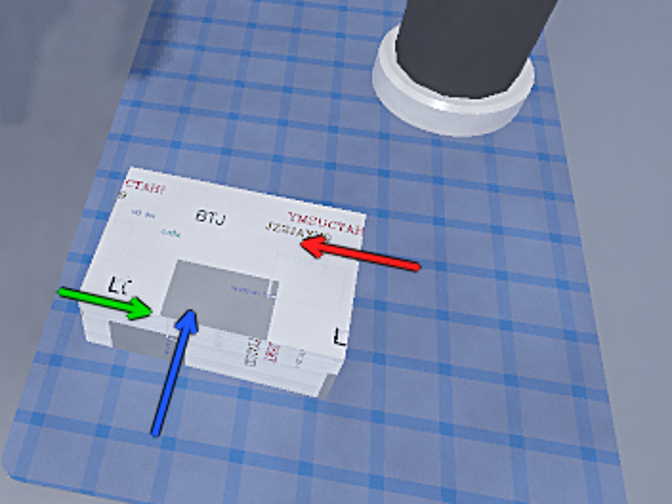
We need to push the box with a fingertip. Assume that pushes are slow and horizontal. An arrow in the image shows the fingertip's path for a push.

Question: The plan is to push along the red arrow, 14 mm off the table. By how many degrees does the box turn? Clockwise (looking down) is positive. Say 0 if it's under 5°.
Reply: -17

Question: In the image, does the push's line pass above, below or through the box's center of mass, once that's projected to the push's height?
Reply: Above it

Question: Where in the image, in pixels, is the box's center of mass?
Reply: (224, 278)

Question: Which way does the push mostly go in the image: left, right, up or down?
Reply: left
